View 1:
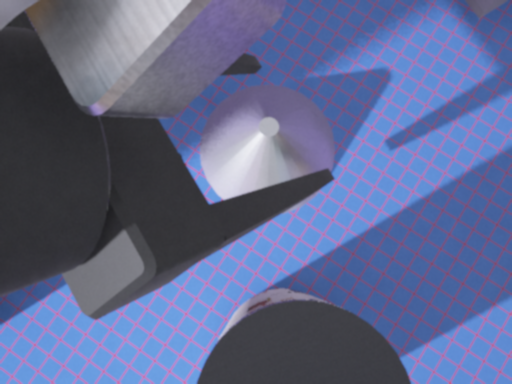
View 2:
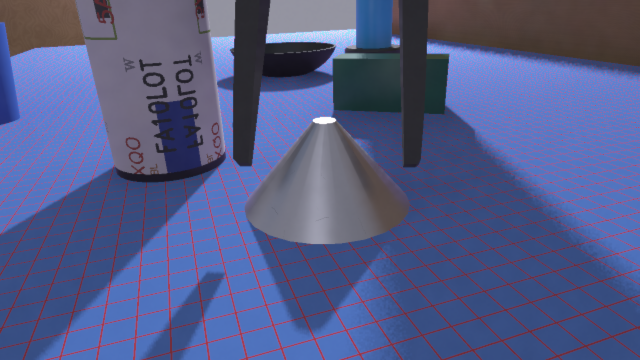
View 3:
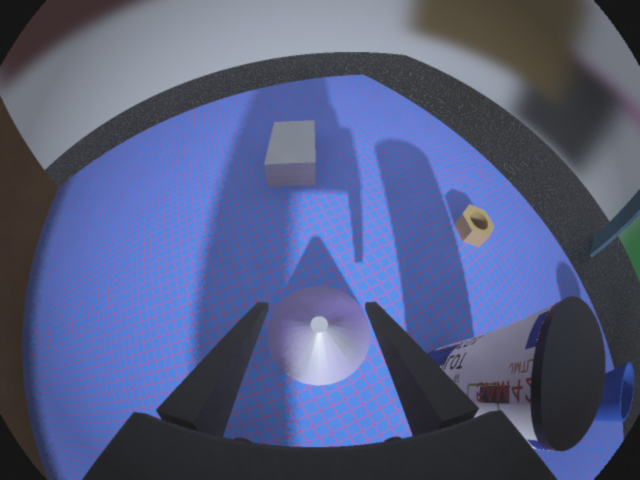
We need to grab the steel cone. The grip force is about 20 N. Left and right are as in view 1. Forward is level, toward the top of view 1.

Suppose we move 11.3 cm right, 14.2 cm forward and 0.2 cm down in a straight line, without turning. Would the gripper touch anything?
Yes
